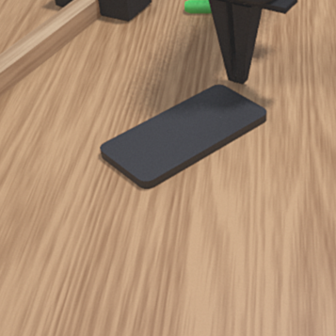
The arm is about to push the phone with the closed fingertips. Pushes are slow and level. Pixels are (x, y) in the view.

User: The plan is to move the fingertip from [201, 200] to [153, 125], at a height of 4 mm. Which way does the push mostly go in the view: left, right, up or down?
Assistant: up

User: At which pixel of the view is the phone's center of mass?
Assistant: [185, 132]

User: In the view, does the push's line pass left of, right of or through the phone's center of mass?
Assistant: Left of it

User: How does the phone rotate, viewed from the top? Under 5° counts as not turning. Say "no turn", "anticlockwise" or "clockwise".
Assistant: clockwise
